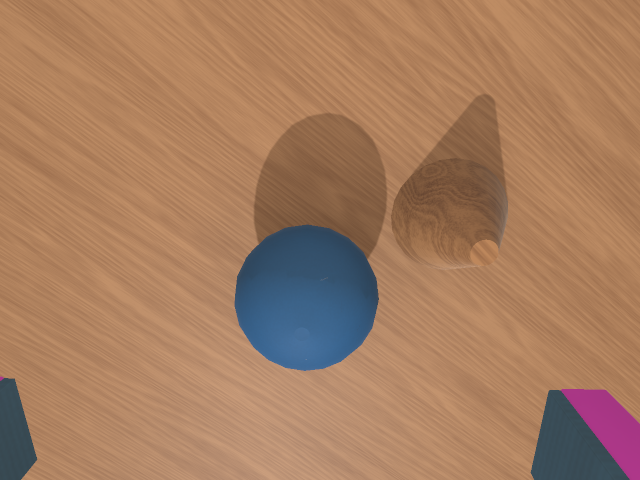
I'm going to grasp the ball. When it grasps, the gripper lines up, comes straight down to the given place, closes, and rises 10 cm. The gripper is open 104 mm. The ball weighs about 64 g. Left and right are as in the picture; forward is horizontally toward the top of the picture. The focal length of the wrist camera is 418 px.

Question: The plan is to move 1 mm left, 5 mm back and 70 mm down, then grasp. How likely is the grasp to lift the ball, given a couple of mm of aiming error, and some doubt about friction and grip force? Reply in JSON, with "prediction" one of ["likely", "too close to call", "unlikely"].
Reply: {"prediction": "unlikely"}

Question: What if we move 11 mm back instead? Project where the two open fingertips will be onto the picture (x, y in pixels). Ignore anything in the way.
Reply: (39, 460) and (529, 473)

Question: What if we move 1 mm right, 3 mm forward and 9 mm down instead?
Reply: (58, 378) and (525, 388)

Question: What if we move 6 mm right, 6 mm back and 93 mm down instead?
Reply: (197, 270) and (446, 273)

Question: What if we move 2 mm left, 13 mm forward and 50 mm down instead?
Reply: (124, 268) and (463, 273)
